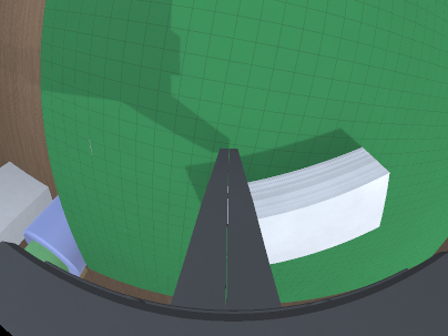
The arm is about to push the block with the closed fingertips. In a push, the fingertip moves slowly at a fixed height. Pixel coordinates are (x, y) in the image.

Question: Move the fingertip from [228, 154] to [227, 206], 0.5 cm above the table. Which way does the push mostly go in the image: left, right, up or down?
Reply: down

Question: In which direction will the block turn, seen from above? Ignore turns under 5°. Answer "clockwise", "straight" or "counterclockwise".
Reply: counterclockwise
